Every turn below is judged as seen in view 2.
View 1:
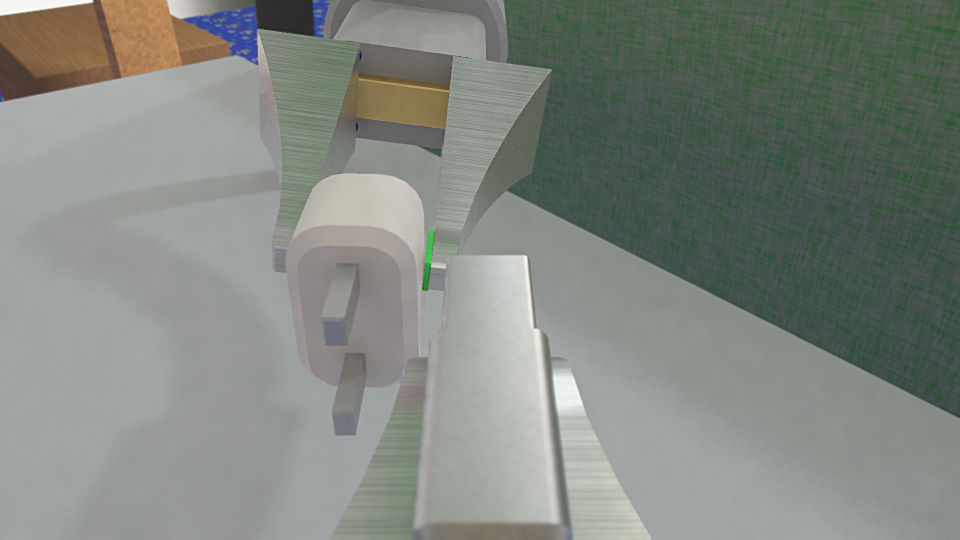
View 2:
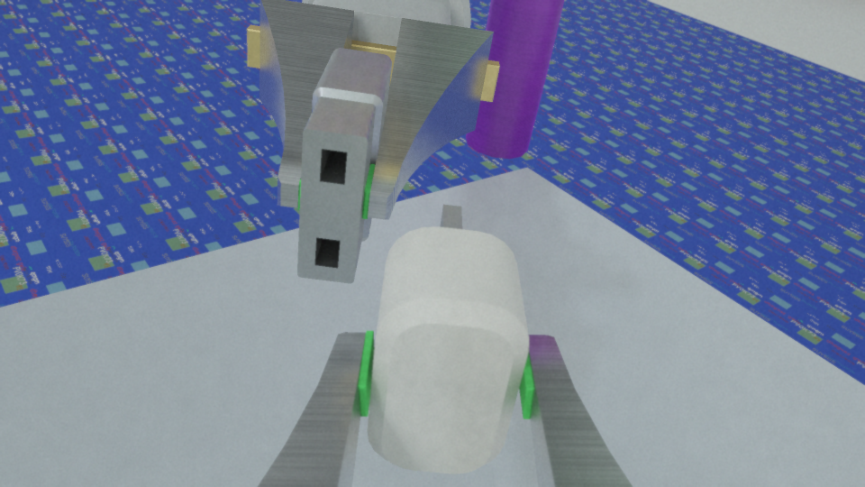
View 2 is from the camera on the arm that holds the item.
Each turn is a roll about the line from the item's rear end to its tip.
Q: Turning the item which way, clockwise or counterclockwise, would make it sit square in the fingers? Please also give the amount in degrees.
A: Counterclockwise, 6°

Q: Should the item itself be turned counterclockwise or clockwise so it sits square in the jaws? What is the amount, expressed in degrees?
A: Counterclockwise, 6°
